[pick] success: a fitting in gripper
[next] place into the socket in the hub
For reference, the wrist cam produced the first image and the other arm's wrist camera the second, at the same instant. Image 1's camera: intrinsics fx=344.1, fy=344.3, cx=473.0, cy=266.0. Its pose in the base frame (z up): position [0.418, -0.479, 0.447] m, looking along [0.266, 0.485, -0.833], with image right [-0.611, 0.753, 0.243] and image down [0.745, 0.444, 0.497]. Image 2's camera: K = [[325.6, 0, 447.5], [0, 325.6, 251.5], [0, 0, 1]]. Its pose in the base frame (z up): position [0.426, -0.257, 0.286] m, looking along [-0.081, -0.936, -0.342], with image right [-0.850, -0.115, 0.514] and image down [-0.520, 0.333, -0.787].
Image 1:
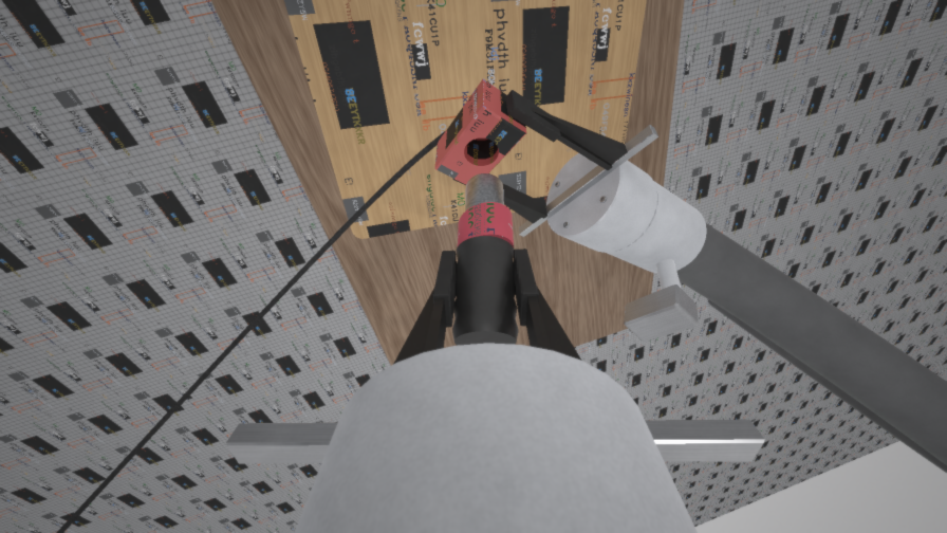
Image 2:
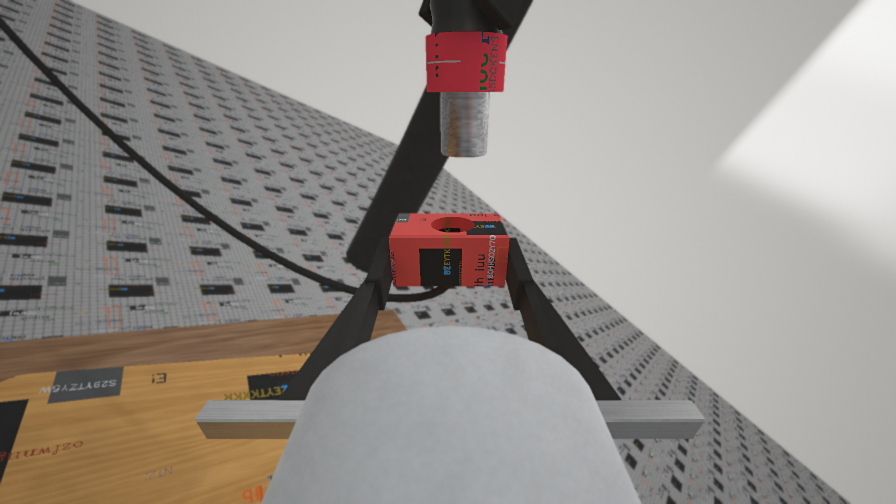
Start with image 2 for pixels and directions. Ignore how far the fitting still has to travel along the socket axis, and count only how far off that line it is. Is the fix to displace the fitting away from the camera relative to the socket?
No
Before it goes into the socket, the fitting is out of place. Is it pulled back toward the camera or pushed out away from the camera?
Pushed out
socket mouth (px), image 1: [481, 152]
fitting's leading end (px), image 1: [484, 186]
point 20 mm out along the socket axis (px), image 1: [481, 176]
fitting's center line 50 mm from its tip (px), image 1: [484, 266]
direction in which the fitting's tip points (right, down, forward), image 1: [0.01, -0.85, 0.53]
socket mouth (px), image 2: [452, 224]
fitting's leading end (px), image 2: [463, 153]
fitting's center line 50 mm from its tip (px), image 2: [466, 12]
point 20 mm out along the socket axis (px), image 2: [452, 182]
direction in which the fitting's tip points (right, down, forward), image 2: [0.00, 0.90, 0.44]
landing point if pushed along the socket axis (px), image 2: [462, 223]
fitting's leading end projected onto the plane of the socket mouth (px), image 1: [484, 146]
